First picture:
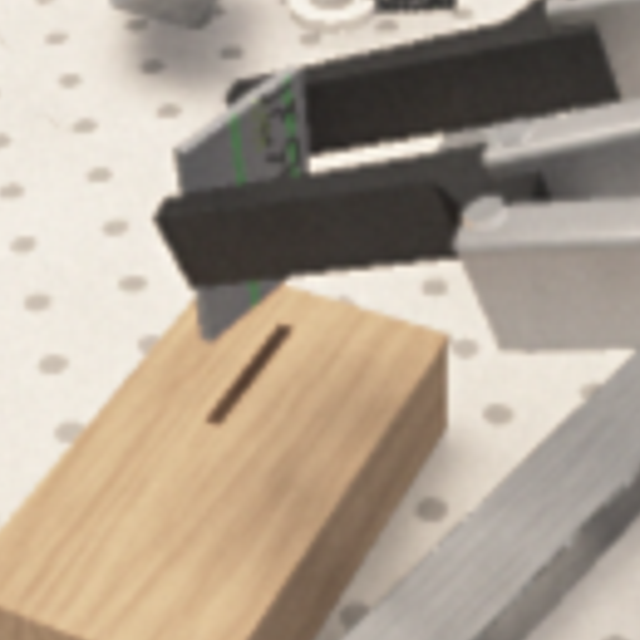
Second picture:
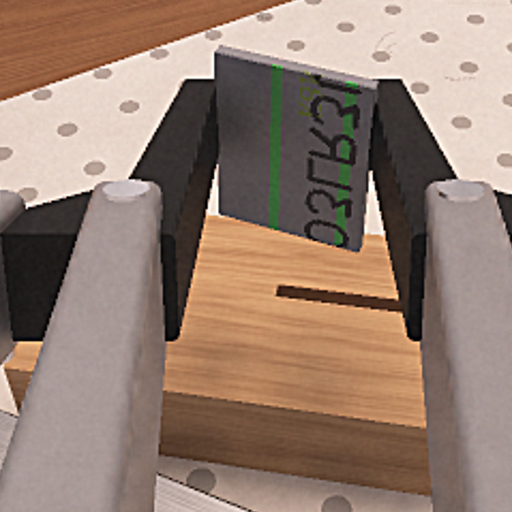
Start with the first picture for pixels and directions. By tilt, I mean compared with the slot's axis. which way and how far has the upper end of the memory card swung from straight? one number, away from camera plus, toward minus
+2°
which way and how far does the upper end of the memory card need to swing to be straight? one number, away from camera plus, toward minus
-2°
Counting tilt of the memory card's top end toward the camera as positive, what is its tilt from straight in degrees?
-2°
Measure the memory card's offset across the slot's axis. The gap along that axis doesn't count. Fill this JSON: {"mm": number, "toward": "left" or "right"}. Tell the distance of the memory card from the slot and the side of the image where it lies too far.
{"mm": 2.4, "toward": "right"}
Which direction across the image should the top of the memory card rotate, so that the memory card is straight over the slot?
Right
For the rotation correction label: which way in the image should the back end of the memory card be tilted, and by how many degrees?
Right, 2°
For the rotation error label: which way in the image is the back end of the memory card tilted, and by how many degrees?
Left, 2°
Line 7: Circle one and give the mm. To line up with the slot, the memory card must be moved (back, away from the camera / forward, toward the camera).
Back, away from the camera, 11.4 mm
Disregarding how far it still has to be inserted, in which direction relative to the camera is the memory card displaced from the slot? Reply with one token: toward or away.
toward
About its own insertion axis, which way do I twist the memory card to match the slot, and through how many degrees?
Counterclockwise, through 11 degrees.
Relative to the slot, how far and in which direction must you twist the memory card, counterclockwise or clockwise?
Twist it 11° counterclockwise.
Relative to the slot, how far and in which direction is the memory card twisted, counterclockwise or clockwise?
It's twisted 11° clockwise.
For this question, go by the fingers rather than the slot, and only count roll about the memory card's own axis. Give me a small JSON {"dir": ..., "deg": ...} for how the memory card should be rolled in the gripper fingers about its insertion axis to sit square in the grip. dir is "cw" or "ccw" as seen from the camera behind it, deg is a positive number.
{"dir": "ccw", "deg": 20}
